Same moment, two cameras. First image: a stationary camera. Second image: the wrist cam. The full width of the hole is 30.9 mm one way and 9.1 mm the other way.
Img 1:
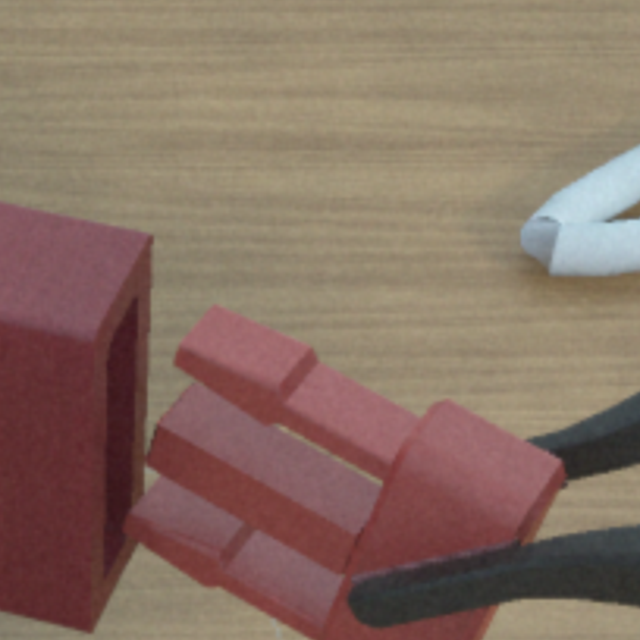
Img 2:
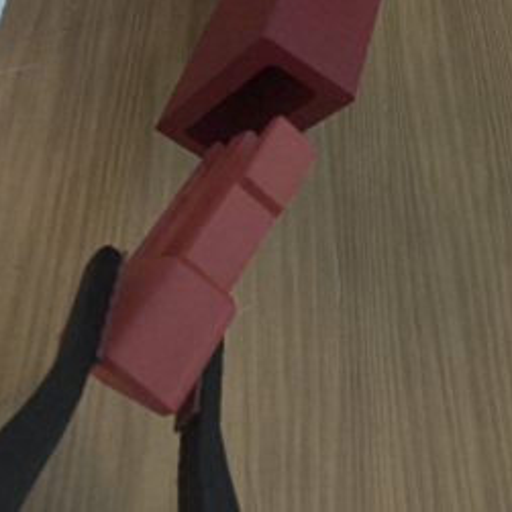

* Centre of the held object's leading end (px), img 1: [167, 422]
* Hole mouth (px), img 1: [120, 443]
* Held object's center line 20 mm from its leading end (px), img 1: [336, 517]
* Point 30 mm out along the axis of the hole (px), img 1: [407, 510]
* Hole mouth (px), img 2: [244, 115]
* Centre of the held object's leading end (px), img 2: [261, 147]
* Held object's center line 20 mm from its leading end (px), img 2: [187, 254]
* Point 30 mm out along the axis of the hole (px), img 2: [172, 295]
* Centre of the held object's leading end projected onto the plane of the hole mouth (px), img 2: [267, 129]
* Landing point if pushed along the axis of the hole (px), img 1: [134, 414]

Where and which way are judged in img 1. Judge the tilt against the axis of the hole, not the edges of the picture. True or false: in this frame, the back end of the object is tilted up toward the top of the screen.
False

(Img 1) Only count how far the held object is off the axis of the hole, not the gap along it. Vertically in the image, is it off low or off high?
High

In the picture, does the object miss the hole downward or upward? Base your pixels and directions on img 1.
It misses upward in the picture.

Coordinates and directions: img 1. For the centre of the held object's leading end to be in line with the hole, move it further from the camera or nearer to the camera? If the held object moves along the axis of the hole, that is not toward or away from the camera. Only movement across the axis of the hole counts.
Nearer

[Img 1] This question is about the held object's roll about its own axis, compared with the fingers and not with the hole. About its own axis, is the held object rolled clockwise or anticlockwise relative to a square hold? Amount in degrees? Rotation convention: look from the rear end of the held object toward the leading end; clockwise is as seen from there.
1° anticlockwise
